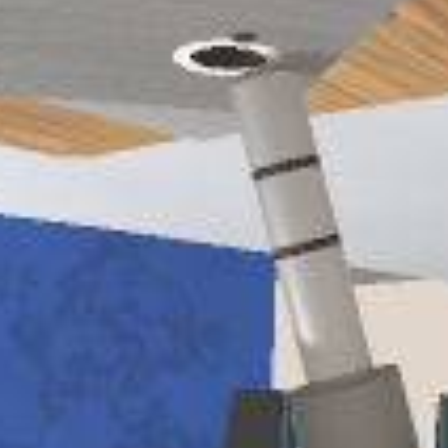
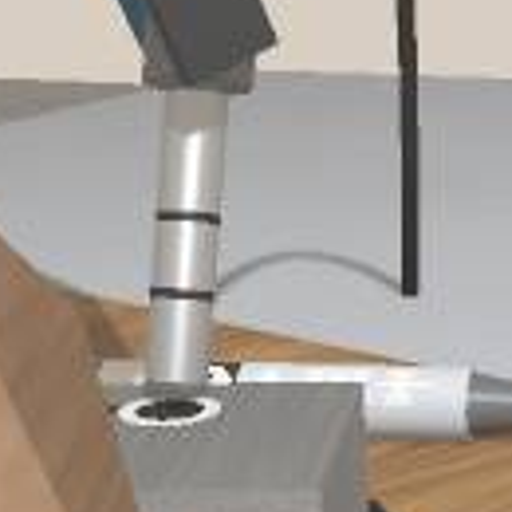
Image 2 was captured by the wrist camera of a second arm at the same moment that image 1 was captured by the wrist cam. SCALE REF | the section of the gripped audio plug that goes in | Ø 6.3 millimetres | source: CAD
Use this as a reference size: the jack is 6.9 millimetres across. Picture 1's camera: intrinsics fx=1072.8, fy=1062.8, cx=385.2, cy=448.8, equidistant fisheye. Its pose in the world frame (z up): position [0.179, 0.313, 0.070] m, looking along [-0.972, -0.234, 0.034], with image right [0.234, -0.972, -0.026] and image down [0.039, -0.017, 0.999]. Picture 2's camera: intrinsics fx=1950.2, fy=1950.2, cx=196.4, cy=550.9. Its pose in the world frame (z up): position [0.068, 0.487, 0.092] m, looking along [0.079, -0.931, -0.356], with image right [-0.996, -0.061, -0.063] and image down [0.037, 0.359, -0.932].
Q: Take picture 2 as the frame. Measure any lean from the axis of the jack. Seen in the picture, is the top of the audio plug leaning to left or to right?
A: right

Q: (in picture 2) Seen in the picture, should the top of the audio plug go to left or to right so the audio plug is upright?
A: left

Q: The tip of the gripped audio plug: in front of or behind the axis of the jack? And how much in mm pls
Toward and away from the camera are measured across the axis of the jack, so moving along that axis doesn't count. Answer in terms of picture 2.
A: 3.0 mm behind

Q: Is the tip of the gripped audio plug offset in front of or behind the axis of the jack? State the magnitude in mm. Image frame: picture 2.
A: 3.0 mm behind

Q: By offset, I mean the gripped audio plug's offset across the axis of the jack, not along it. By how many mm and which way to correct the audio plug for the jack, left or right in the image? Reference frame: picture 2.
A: 0.7 mm left

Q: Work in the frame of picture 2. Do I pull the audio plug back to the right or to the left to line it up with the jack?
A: left

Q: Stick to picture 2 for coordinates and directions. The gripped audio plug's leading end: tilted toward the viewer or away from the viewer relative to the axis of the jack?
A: Toward

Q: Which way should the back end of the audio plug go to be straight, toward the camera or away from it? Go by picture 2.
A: Toward the camera, by 17°.
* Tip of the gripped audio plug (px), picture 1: (260, 70)
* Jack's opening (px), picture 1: (228, 58)
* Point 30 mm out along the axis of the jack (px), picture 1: (214, 384)
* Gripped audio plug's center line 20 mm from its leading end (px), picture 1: (314, 277)
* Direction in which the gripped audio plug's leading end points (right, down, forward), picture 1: [-0.24, -0.95, -0.22]
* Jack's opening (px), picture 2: (169, 410)
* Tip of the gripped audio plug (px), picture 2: (175, 392)
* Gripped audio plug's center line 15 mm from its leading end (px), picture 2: (186, 240)
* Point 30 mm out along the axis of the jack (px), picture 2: (147, 97)
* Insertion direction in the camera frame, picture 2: [0.06, 0.93, 0.36]
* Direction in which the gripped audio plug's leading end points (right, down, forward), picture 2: [-0.07, 1.00, 0.06]
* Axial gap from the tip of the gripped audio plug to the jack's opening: 0.9 mm
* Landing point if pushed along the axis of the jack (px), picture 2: (175, 401)
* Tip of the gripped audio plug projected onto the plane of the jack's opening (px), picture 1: (260, 61)
